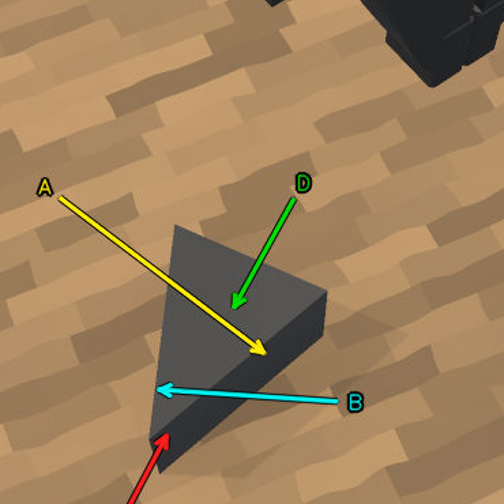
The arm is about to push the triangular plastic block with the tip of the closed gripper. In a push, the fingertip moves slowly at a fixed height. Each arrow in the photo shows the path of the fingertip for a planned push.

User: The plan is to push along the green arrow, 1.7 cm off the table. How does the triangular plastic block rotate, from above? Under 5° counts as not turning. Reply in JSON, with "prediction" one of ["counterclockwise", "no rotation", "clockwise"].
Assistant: {"prediction": "no rotation"}
